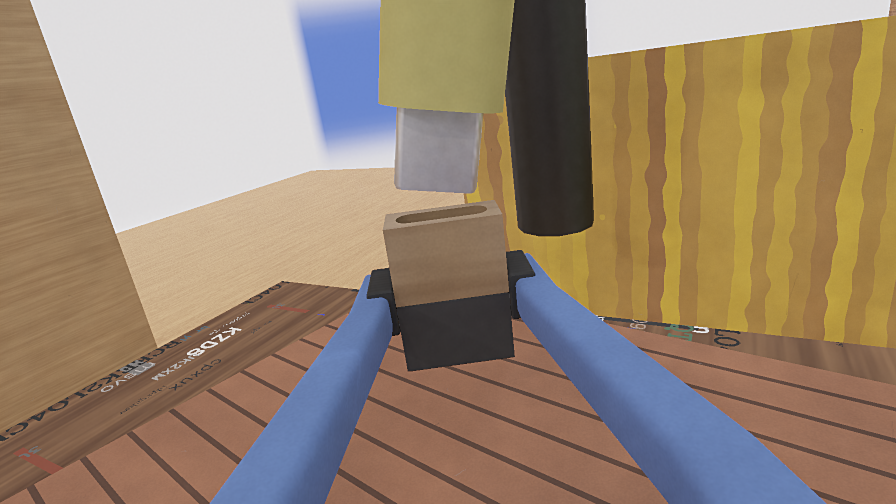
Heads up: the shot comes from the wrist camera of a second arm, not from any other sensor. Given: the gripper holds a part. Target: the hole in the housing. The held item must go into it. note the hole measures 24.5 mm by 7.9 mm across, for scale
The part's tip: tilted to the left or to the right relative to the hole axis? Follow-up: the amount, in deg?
11 degrees left
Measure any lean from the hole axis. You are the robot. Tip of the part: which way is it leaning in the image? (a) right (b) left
b
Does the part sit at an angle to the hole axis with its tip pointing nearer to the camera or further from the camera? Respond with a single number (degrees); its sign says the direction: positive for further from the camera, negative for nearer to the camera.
0
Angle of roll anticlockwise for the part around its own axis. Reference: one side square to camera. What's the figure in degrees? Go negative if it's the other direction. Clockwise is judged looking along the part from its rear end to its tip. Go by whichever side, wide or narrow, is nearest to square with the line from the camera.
3
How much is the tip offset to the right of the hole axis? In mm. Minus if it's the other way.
-0.7
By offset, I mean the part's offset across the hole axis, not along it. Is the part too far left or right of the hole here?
left
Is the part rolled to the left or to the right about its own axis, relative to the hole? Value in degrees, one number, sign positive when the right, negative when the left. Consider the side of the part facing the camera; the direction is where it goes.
0
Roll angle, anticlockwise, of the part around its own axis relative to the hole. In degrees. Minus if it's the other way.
0
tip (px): [435, 189]
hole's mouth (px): [441, 214]
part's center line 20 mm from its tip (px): [440, 110]
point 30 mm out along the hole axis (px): [425, 97]
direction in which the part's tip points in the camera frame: [-0.07, 0.93, 0.35]
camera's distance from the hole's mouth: 13.6 cm
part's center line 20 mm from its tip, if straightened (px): [424, 110]
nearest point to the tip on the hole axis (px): [437, 188]
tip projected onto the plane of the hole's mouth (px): [438, 215]
